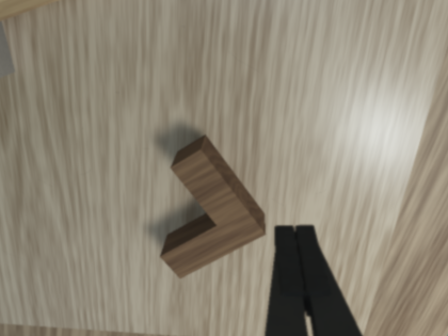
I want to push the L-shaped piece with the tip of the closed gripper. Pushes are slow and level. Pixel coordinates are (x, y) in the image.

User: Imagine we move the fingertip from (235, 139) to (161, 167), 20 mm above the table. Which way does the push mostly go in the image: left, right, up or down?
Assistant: left

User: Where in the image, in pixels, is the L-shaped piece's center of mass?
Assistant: (212, 212)

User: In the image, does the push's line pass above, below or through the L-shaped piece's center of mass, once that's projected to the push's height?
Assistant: Above it

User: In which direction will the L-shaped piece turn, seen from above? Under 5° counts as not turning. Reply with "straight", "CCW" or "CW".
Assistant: CCW
